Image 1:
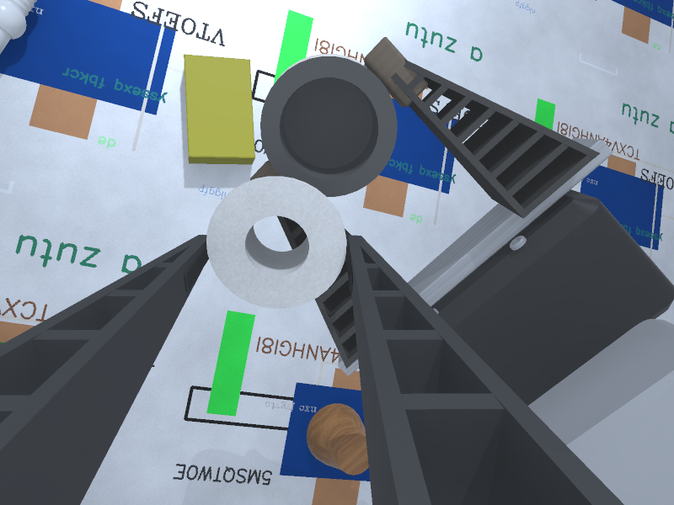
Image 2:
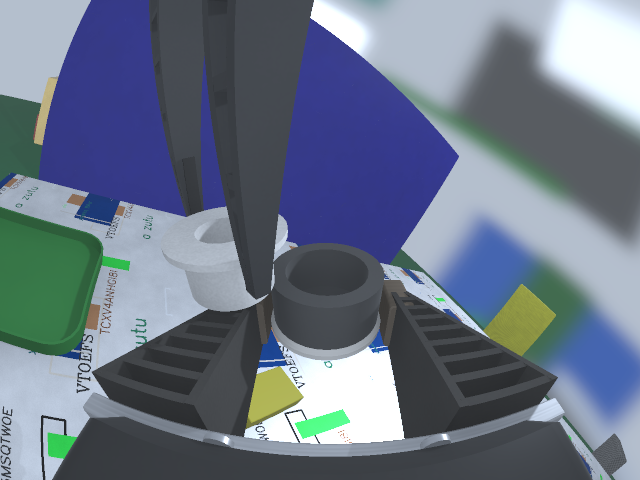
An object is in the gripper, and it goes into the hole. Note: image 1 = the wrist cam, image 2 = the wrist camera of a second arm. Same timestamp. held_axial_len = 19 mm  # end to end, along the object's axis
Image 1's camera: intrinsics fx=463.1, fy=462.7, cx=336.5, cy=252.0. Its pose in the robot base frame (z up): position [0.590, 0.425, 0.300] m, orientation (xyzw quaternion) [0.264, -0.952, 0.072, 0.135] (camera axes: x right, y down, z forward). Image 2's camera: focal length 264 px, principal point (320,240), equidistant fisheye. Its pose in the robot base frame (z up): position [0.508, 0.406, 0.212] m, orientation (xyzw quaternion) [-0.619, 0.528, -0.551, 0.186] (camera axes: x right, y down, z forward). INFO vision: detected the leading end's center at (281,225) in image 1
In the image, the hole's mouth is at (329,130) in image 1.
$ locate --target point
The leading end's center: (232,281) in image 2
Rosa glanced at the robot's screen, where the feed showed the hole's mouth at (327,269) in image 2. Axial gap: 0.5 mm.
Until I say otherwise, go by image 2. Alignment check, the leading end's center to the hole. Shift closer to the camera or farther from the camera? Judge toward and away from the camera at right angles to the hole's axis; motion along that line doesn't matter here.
farther

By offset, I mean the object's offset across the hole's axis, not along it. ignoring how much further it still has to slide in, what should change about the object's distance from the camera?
make it farther

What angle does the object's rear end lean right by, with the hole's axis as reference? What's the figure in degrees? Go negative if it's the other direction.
1
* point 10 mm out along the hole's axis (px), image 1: (329,134)
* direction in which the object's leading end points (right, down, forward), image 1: [-0.05, -0.36, 0.93]
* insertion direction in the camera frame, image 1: [-0.02, -0.35, 0.93]
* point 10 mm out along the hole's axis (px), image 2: (327,243)
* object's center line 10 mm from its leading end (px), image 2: (227,255)
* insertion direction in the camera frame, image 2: [-0.01, 0.89, 0.45]
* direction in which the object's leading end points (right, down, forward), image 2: [-0.03, 0.88, 0.47]
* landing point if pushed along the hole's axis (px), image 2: (232,283)
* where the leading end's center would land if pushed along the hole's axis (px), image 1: (281,224)
